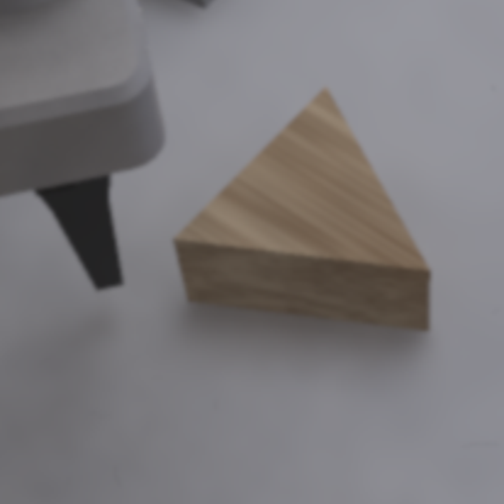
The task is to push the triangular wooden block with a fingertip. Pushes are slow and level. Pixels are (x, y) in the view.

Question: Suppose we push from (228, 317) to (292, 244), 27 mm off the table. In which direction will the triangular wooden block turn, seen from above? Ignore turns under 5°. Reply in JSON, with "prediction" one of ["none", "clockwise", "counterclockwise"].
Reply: {"prediction": "none"}
